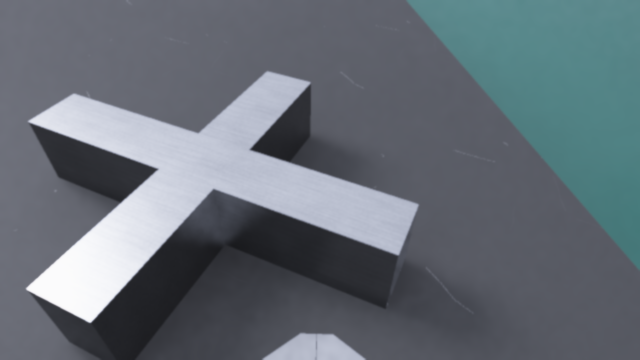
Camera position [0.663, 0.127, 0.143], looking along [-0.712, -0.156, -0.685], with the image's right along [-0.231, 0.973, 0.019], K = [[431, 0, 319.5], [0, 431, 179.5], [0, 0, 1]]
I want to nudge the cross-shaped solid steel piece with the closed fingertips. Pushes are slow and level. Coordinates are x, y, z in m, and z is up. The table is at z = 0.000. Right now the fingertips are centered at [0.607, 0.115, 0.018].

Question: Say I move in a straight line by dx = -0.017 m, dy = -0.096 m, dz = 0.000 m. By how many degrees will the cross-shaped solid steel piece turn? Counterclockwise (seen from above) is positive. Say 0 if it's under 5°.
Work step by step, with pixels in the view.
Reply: The push goes from [316, 355] to [68, 246].
In the view, it goes mostly left.
The center of mass is at [211, 189].
The push's line passes below the center of mass.
Pushing left, below the center of mass, turns it clockwise.
Answer: -30

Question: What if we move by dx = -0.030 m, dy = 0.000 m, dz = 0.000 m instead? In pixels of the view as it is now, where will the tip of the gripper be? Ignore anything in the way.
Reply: [336, 273]
